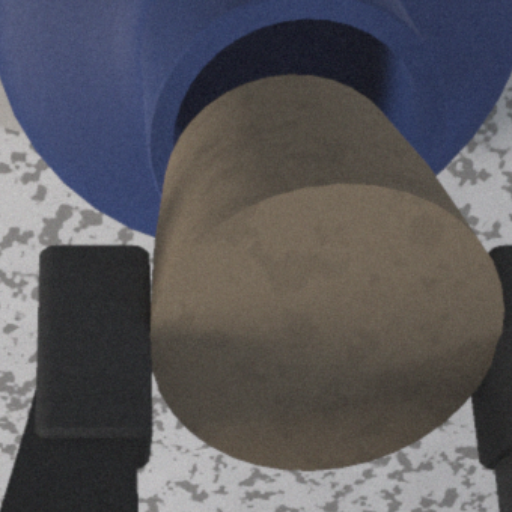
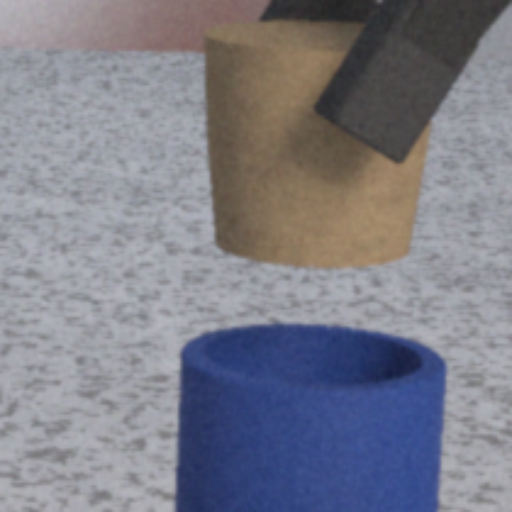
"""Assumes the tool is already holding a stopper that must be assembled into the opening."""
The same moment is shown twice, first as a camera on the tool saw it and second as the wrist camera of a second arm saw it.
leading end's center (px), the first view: [282, 188]
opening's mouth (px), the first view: [296, 140]
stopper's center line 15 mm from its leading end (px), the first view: [303, 264]
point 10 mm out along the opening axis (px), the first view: [309, 181]
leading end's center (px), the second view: [311, 246]
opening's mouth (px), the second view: [313, 355]
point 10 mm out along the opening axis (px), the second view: [316, 281]
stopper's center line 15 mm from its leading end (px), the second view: [317, 131]
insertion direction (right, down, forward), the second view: [-0.02, 0.97, 0.22]
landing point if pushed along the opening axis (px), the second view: [305, 363]
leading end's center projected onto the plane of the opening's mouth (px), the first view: [265, 123]

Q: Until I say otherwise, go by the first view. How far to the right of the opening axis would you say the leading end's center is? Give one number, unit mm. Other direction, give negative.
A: -2.8

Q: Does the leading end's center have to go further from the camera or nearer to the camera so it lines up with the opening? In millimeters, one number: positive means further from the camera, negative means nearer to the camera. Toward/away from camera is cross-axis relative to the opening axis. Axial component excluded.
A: +3.2

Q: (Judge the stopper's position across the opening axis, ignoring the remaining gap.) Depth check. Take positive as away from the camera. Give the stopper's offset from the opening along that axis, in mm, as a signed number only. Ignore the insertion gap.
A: -3.2

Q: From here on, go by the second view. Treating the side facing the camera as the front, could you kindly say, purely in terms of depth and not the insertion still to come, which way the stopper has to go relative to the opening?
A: Toward the back
